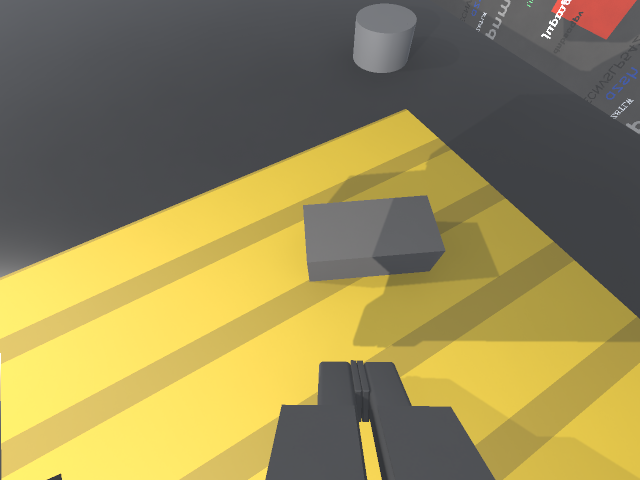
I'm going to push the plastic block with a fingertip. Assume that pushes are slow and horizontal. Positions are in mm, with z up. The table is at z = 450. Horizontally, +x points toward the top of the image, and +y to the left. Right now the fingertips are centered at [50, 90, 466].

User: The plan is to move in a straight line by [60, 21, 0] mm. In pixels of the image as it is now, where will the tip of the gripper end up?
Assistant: [308, 244]

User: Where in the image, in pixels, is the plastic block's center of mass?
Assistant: [367, 239]

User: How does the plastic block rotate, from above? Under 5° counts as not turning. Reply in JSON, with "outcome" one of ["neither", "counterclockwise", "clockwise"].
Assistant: {"outcome": "clockwise"}
